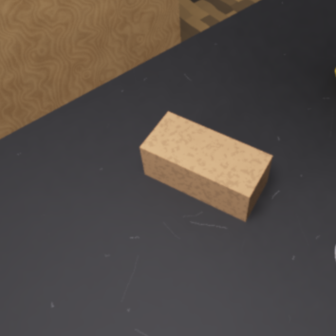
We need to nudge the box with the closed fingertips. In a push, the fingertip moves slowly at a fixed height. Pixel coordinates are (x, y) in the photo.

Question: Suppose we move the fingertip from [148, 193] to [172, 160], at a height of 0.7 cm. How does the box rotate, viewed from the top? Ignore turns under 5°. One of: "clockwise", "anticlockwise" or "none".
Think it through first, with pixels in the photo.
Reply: In the photo, it goes mostly up.
The center of mass is at [205, 165]. Projected to the push's height, it's at [205, 173].
The push's line passes left of the center of mass.
Pushing up, left of the center of mass, turns it clockwise.
Answer: clockwise
